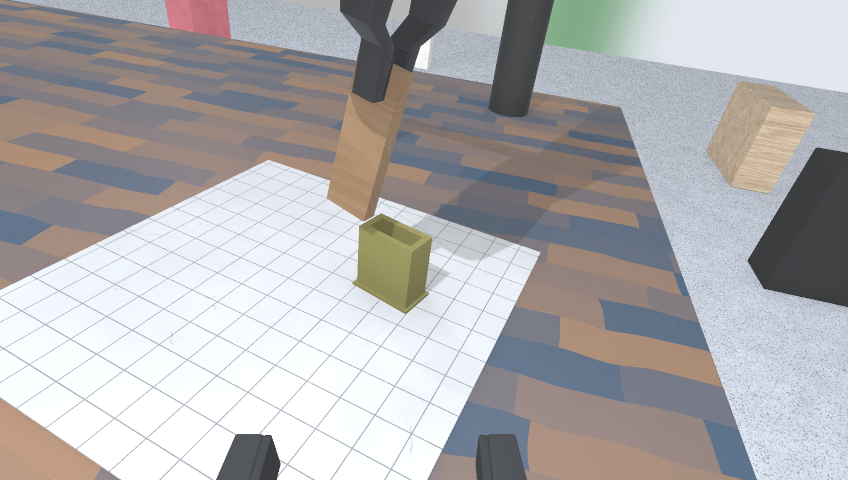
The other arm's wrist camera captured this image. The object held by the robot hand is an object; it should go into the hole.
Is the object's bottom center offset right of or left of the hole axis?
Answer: Left

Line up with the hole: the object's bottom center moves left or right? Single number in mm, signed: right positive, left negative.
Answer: 27.6

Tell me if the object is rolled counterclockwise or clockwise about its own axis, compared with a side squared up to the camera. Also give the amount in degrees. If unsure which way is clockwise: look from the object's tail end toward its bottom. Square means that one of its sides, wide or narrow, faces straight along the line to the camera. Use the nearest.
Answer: 32 degrees clockwise

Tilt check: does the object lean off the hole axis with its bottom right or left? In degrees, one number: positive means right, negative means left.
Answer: -11

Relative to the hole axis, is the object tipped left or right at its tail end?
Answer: Right
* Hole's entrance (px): (395, 231)
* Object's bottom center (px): (349, 208)
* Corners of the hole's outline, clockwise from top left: (369, 225), (382, 218), (422, 237), (410, 246)
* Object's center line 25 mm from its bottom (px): (359, 170)
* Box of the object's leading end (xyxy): [328, 195, 371, 221]
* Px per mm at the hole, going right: 1.7
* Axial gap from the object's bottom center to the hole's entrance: 13.5 mm
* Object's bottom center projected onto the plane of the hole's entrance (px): (349, 227)
